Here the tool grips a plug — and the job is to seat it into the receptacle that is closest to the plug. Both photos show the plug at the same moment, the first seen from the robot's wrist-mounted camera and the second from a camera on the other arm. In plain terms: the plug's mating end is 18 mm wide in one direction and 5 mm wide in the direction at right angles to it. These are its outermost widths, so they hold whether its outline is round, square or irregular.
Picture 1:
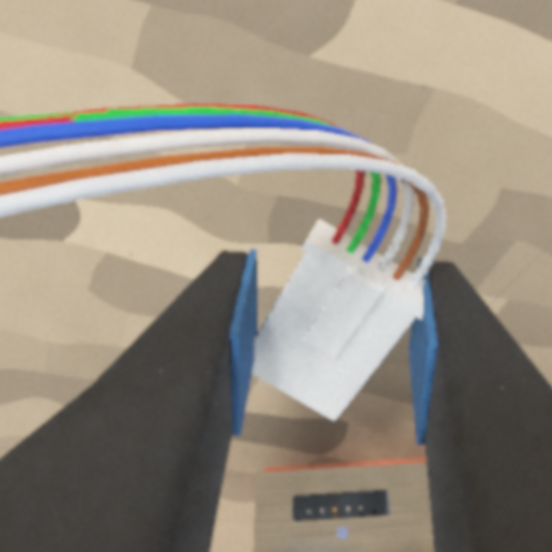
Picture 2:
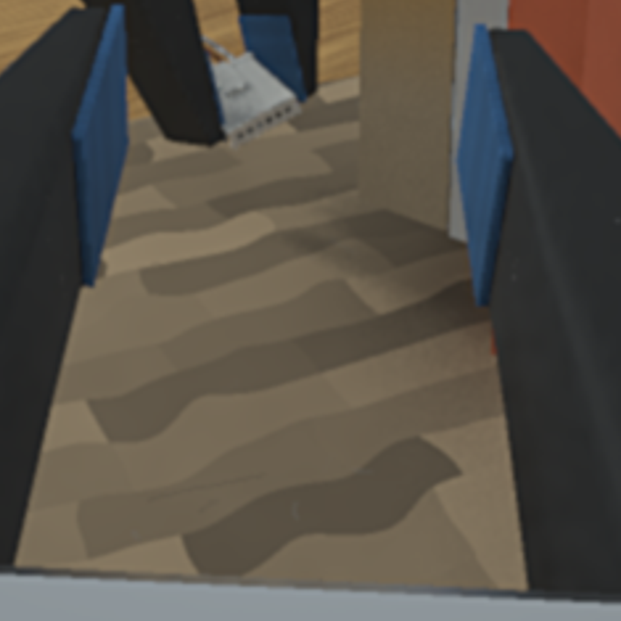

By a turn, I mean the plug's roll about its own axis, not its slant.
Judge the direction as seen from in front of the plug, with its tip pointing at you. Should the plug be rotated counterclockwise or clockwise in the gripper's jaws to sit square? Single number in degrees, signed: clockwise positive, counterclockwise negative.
15.8
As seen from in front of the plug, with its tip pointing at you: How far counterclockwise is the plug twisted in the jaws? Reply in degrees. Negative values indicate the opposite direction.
15.8
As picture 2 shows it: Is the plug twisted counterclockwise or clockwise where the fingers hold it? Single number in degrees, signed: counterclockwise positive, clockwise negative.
15.8
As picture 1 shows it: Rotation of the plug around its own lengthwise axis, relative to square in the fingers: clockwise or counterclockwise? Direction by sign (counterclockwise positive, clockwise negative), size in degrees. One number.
-15.8
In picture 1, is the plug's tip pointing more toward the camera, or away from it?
away
